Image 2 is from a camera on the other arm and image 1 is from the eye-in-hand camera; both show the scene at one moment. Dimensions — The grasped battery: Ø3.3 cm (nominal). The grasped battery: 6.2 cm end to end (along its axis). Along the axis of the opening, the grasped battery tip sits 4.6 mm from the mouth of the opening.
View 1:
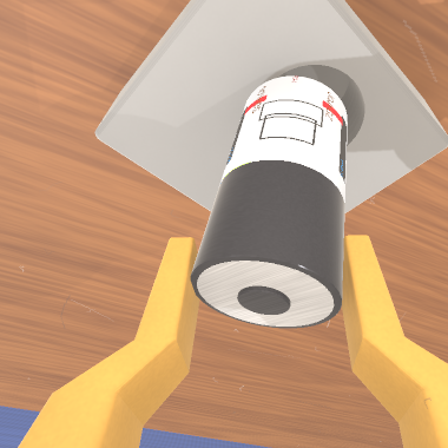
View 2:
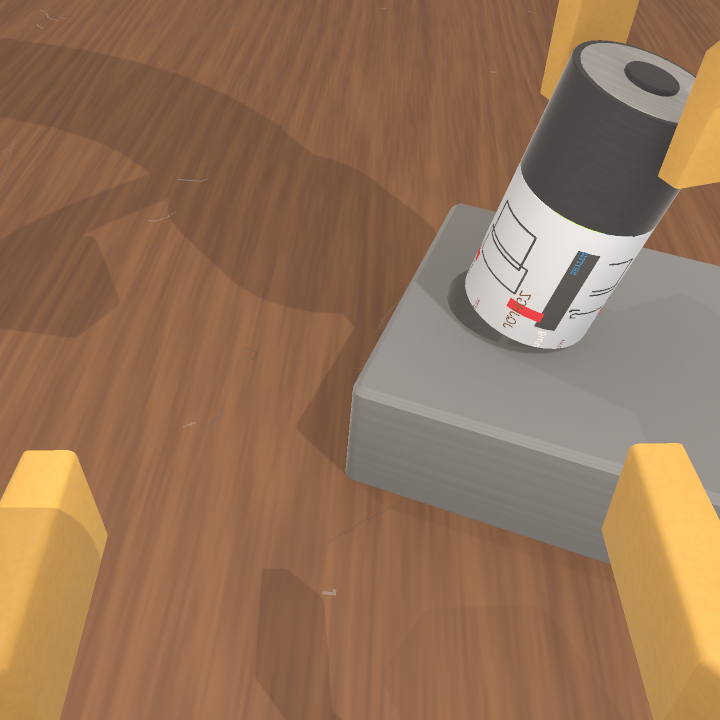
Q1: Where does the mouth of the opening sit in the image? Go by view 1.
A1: (310, 117)

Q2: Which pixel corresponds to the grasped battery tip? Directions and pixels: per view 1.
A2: (294, 121)

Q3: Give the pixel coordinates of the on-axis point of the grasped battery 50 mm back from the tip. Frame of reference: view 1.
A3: (271, 255)

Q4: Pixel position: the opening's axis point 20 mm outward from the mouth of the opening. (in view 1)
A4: (316, 152)

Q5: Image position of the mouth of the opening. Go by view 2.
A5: (514, 302)

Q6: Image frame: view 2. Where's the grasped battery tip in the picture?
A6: (526, 301)

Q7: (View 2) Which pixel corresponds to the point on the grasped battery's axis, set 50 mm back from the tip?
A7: (623, 129)

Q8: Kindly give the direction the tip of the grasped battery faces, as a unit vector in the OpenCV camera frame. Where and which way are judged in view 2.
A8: [-0.26, 0.66, 0.71]

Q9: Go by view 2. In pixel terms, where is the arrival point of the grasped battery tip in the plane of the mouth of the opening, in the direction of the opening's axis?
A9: (522, 316)

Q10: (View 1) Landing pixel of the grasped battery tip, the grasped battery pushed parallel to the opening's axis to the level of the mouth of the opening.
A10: (294, 114)

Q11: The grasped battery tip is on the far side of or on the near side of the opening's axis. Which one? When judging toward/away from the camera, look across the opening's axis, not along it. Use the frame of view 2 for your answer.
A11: near side

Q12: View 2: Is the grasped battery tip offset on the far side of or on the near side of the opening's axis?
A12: near side

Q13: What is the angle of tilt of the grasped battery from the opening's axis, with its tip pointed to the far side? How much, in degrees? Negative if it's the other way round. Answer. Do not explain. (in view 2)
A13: 1.4
